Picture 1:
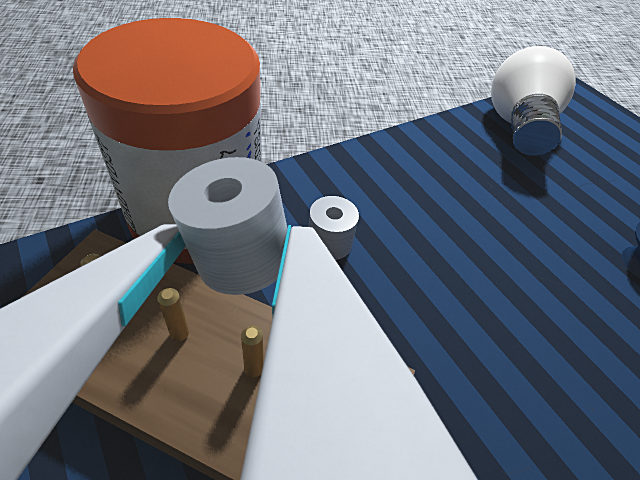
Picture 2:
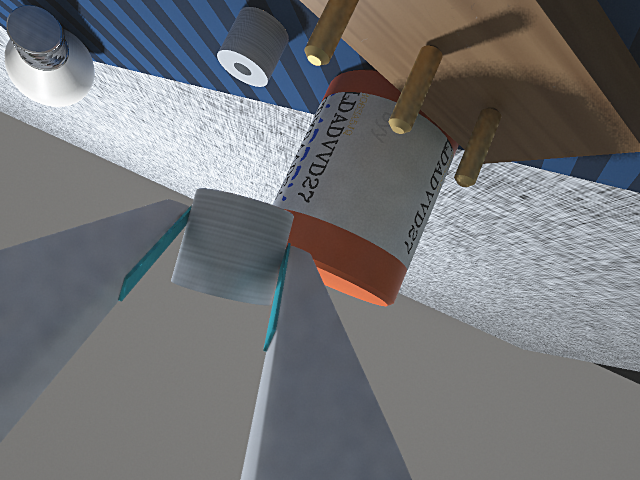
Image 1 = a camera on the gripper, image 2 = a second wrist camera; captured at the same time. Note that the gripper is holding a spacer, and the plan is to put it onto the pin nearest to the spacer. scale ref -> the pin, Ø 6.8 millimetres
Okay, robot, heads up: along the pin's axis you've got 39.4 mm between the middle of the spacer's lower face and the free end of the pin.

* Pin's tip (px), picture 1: (251, 332)
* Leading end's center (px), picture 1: (245, 257)
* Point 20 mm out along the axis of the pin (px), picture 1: (249, 297)
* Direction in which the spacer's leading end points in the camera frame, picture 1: [0.10, 0.69, 0.72]
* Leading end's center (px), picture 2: (246, 202)
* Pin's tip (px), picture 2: (314, 60)
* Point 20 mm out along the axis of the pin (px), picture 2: (280, 130)
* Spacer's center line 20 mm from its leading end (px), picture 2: (223, 288)
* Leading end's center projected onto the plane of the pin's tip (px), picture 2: (316, 59)
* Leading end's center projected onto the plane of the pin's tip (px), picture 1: (250, 336)

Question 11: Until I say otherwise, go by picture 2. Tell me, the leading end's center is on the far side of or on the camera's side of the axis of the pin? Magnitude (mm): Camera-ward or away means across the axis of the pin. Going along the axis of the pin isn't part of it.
Camera's side, 1 mm

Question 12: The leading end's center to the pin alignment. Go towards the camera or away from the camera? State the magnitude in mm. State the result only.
Away, 1 mm

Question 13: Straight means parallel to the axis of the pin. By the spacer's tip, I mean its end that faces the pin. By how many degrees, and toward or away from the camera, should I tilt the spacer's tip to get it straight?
3 degrees, away from the camera.

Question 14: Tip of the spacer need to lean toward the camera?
No

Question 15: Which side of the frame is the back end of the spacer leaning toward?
Right

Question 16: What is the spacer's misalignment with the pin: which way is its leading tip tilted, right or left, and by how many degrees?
Left, 11 degrees

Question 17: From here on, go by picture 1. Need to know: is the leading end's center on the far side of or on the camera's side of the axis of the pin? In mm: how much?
Camera's side, 1 mm
